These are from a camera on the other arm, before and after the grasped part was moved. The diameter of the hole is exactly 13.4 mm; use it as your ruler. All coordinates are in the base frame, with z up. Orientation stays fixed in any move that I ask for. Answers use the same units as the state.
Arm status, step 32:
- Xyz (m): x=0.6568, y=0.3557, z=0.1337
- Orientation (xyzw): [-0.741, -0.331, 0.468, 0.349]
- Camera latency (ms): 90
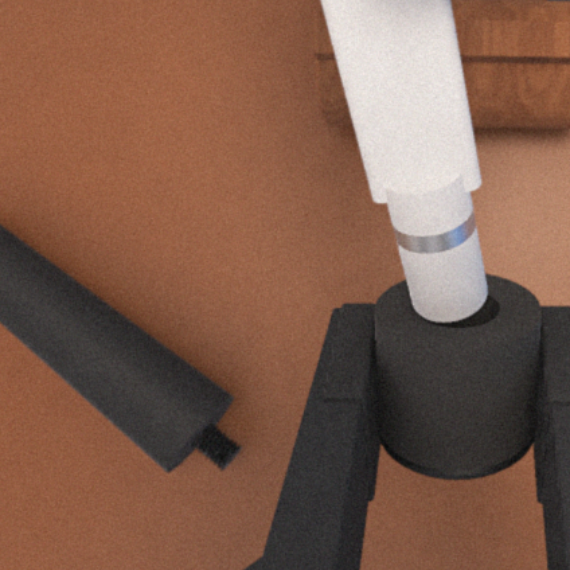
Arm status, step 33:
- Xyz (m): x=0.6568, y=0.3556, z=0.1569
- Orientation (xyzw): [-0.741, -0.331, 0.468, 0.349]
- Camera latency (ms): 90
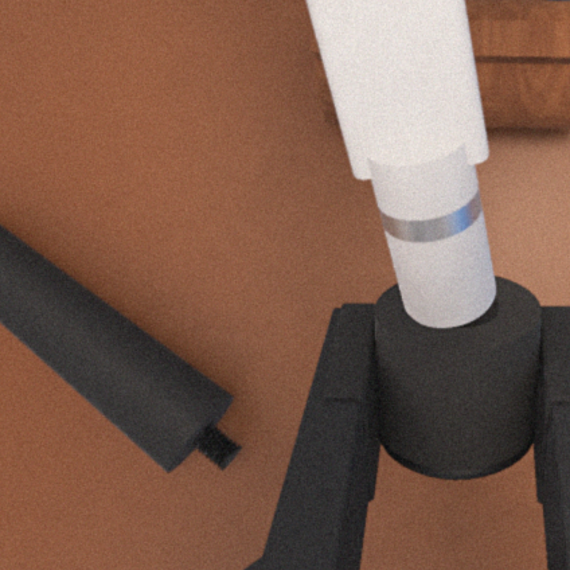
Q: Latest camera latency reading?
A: 90 ms
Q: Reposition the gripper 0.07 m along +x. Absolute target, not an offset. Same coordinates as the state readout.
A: x=0.7268, y=0.3556, z=0.1569
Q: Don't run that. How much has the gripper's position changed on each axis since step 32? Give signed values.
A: x=0.0000, y=-0.0001, z=0.0232
